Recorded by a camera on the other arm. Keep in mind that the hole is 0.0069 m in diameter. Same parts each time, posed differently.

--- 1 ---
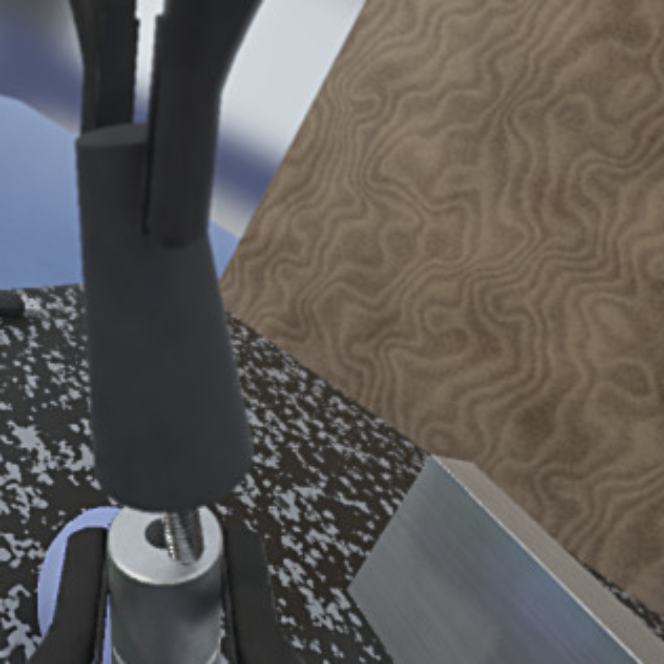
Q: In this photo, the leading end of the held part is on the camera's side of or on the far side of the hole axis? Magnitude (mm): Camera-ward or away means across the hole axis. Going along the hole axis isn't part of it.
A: Camera's side, 6 mm

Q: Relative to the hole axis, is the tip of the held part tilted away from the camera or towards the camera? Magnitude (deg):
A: Away, 1.5 degrees

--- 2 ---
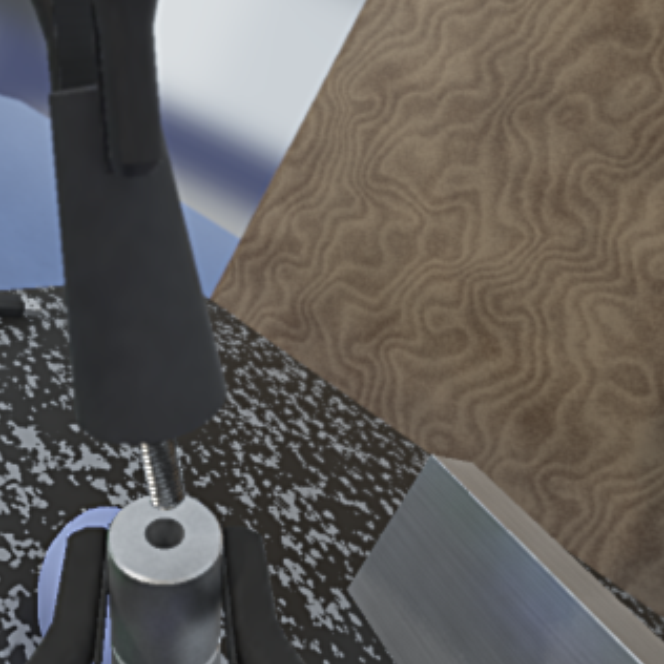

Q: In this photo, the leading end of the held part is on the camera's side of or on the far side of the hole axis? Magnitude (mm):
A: Camera's side, 2 mm

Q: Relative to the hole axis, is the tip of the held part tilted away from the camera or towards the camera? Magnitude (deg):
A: Towards, 2.2 degrees

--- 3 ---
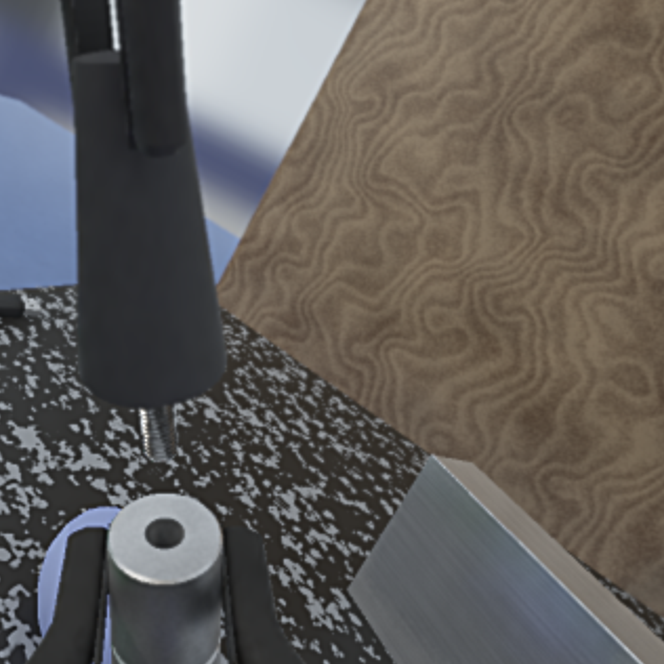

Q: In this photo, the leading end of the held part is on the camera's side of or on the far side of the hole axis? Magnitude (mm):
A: Far side, 5 mm

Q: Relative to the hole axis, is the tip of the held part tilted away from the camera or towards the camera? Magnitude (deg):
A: Away, 4.9 degrees

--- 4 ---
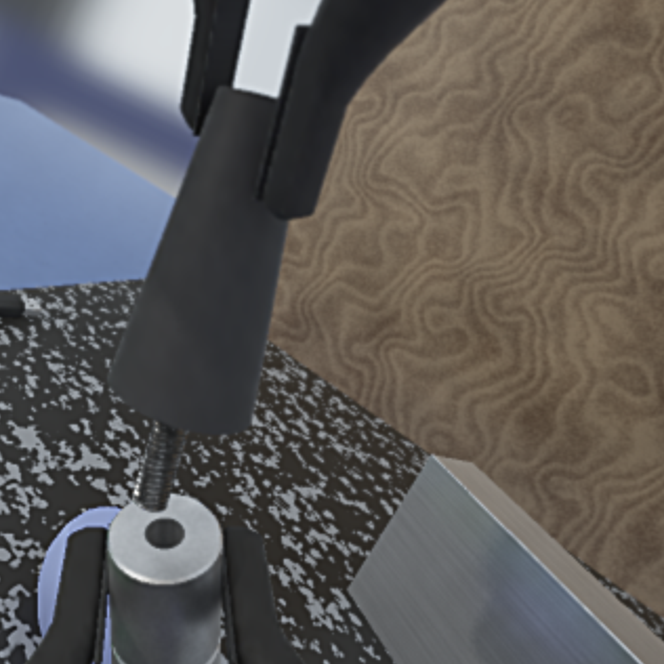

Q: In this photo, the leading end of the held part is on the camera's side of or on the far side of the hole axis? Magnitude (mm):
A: Camera's side, 2 mm

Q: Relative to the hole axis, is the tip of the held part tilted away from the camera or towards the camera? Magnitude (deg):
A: Towards, 10.2 degrees

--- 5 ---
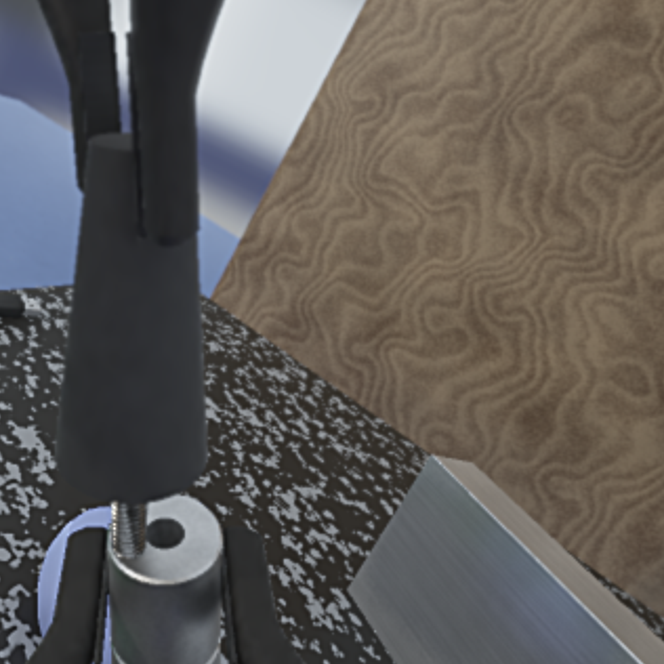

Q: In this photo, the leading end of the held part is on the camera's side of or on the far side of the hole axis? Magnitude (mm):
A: Camera's side, 3 mm

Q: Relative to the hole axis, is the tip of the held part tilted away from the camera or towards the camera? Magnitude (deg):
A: Towards, 0.1 degrees
